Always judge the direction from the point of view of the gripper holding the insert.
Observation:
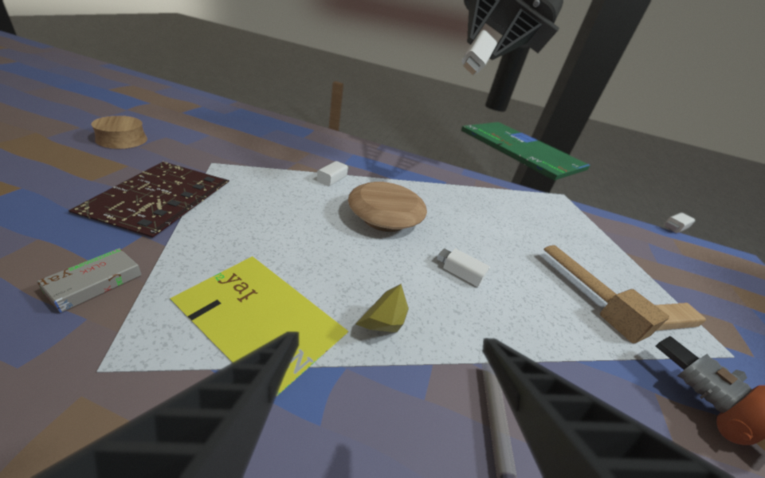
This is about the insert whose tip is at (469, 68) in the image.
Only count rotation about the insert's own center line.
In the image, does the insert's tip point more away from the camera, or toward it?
toward
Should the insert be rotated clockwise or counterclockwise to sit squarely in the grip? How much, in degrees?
clockwise, 10 degrees
